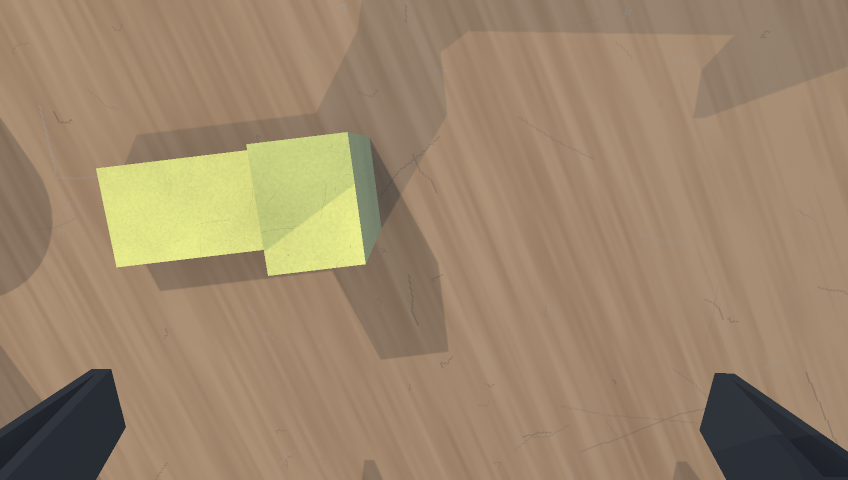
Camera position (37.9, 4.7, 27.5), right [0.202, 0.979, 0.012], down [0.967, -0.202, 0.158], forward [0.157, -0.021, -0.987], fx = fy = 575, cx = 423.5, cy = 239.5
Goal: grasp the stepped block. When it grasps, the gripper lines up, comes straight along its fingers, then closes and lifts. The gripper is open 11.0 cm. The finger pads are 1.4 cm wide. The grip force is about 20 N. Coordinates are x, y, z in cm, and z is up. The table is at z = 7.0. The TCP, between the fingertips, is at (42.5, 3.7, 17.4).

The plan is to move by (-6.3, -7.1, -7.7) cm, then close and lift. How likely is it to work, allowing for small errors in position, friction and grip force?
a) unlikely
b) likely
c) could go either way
a

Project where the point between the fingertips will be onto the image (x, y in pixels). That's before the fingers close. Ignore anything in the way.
(145, 147)

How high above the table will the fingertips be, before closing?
2.6 cm

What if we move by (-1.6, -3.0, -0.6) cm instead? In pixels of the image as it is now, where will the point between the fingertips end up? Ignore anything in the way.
(248, 342)

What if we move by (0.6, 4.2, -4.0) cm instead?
(580, 321)

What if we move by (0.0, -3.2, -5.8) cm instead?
(306, 335)
